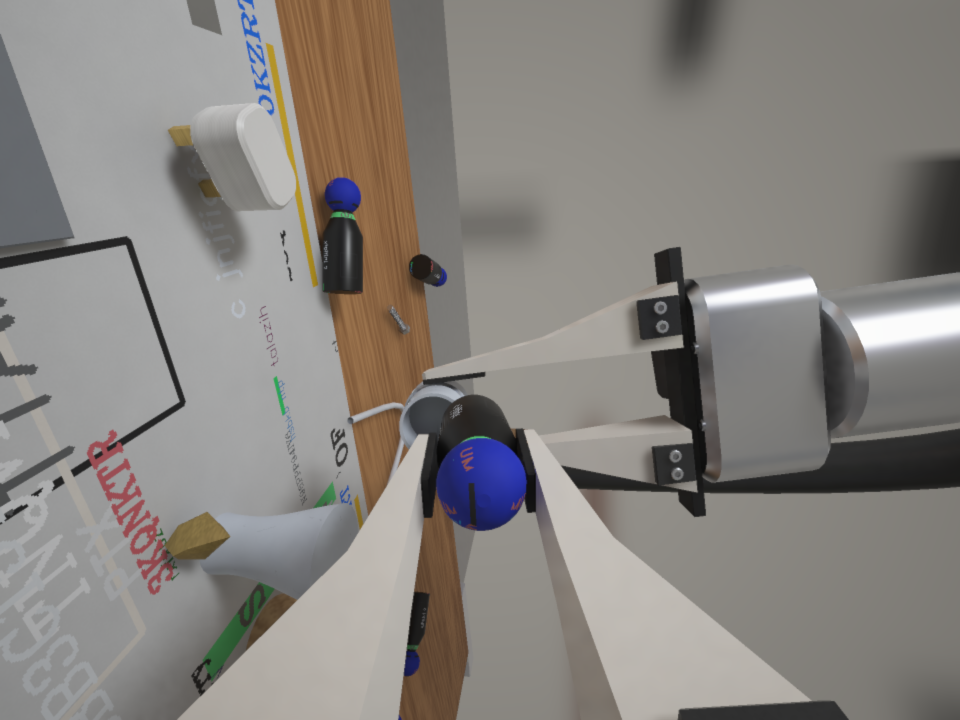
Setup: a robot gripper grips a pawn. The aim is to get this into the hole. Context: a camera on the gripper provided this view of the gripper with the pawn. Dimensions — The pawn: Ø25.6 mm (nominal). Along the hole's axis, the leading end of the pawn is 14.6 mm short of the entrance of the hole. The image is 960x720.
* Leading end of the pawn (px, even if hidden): (473, 426)
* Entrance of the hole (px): (433, 426)
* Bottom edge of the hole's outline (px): (433, 456)
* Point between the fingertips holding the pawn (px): (476, 447)
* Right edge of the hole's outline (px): (463, 426)
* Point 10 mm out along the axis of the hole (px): (431, 432)
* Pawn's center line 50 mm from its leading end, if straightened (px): (474, 469)
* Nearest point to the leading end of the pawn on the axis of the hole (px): (430, 435)
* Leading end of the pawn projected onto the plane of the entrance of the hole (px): (473, 418)
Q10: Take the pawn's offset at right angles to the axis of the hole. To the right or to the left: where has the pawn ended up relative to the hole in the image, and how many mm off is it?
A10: To the right, 17.1 mm
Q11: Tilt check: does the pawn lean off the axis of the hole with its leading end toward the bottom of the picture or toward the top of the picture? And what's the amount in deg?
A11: Down, 1 degree
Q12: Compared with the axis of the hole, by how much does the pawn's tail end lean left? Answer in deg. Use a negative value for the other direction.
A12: -1
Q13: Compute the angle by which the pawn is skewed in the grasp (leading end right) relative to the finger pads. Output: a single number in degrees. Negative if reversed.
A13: -1
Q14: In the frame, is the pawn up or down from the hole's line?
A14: It's up from the line in the frame.
